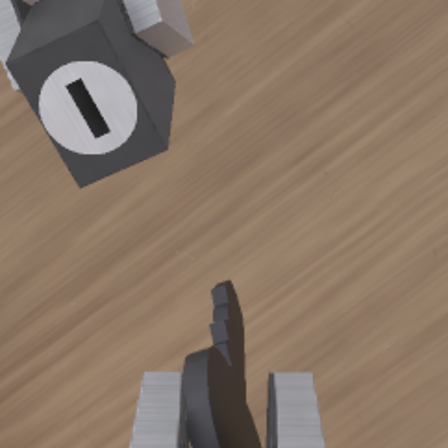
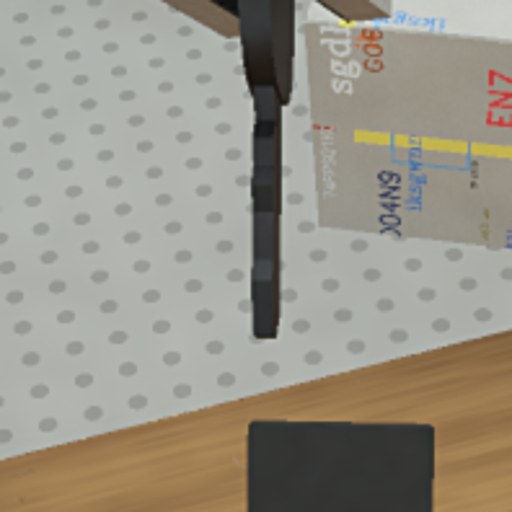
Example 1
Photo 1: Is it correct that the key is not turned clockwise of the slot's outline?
No

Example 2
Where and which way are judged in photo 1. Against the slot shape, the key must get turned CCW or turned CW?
CCW

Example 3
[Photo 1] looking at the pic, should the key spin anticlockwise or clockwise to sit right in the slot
anticlockwise

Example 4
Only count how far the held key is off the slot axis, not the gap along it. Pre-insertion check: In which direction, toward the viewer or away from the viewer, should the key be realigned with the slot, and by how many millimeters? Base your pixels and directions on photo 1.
Toward the viewer, 21 mm

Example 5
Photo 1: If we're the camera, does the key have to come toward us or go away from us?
toward us

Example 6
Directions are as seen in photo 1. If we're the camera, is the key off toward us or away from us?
away from us

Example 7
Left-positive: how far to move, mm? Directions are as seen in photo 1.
24 mm

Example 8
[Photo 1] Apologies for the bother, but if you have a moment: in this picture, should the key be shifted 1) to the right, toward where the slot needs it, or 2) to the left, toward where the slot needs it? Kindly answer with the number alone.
2

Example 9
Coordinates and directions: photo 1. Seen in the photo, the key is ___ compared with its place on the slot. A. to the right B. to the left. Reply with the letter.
A
